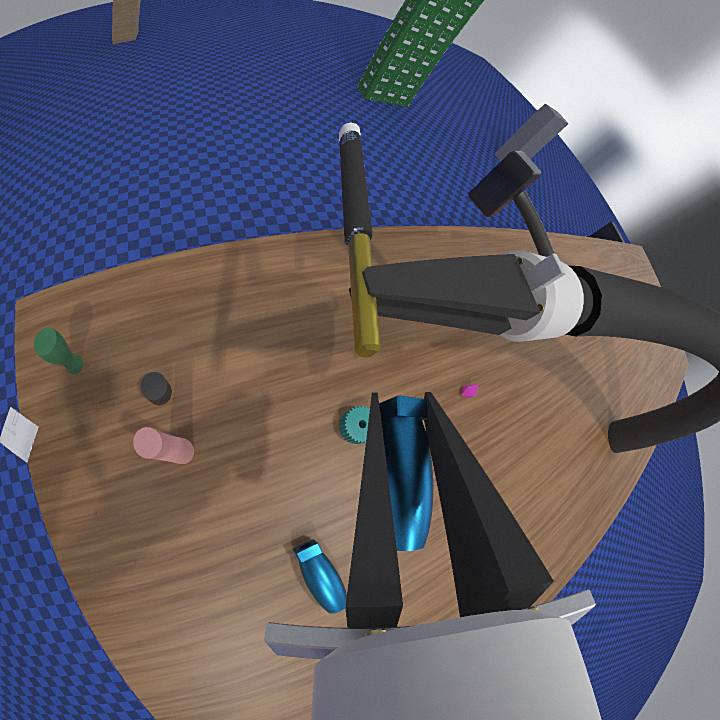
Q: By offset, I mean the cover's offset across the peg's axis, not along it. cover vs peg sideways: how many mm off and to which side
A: 12.5 mm, right

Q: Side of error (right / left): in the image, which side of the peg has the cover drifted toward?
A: Right

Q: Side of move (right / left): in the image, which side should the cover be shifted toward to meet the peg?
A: Left

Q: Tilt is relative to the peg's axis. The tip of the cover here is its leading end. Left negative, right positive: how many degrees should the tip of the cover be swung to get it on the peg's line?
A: -4°

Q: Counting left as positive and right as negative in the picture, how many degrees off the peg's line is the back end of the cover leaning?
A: 4°

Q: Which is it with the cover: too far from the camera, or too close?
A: Too far from the camera, 32.3 mm.

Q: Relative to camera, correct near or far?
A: Near

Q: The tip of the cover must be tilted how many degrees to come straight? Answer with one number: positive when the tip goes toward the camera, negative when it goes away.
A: +2°

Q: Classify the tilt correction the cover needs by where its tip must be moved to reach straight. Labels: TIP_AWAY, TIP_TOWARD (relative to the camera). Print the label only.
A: TIP_TOWARD

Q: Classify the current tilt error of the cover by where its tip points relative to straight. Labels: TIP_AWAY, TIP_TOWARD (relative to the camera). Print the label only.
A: TIP_AWAY
